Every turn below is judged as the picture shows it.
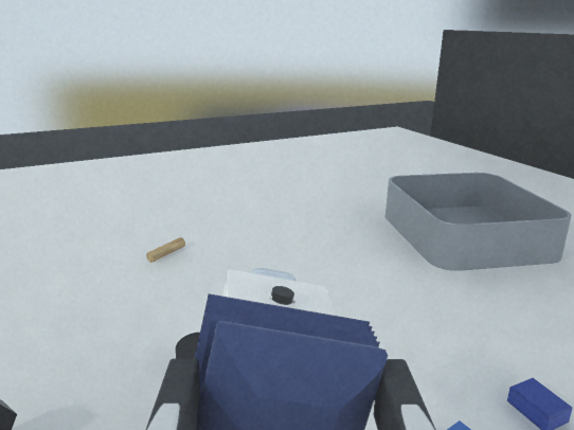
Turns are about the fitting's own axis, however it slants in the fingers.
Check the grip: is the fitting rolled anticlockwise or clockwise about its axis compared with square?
clockwise
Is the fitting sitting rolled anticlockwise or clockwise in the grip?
clockwise
